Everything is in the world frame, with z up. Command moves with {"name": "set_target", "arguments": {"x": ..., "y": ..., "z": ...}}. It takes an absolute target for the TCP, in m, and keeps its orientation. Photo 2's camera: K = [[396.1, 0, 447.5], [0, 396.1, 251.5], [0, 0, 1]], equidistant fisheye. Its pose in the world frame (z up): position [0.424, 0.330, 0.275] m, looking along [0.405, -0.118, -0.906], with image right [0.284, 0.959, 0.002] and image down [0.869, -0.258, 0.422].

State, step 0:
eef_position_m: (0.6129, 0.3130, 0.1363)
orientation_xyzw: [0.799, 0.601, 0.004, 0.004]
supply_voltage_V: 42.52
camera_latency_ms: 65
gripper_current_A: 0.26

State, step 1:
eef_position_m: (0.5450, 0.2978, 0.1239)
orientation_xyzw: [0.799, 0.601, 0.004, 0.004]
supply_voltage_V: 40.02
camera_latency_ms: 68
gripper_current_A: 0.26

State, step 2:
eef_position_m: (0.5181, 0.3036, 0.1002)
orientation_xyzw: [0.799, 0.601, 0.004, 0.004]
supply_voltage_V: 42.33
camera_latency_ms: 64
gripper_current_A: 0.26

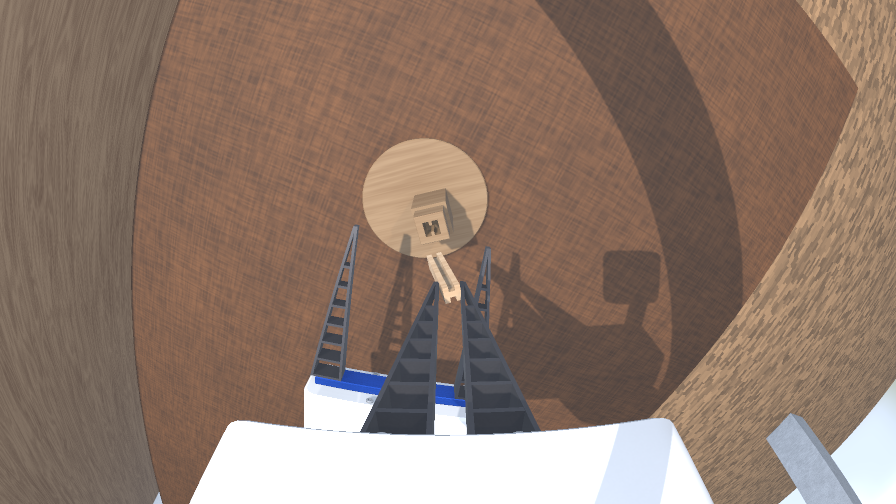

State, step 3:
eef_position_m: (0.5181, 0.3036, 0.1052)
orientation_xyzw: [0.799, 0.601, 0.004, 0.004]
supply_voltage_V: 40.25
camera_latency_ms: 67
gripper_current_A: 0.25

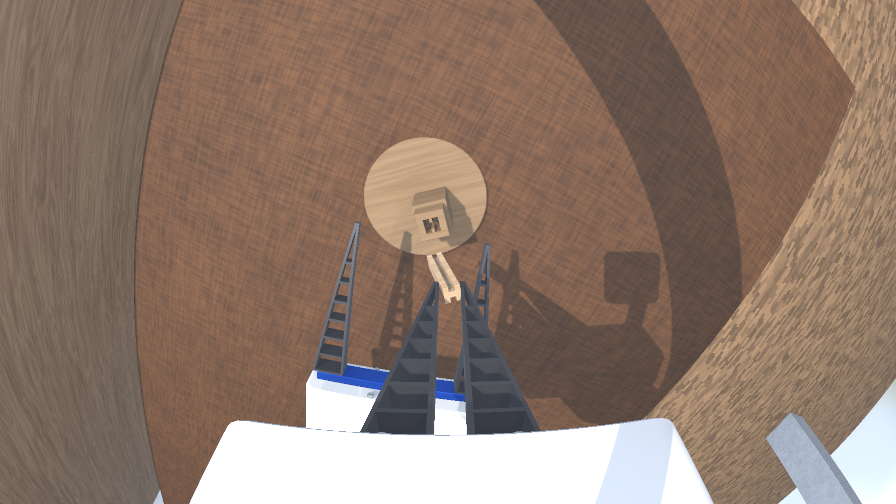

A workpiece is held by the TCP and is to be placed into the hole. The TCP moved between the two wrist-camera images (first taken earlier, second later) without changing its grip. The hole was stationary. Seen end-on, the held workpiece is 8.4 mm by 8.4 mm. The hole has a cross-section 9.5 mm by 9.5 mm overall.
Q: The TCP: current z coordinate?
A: 0.1052
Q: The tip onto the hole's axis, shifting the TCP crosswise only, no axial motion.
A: {"name": "set_target", "arguments": {"x": 0.5078, "y": 0.3039, "z": 0.1052}}
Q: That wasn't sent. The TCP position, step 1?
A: (0.5450, 0.2978, 0.1239)
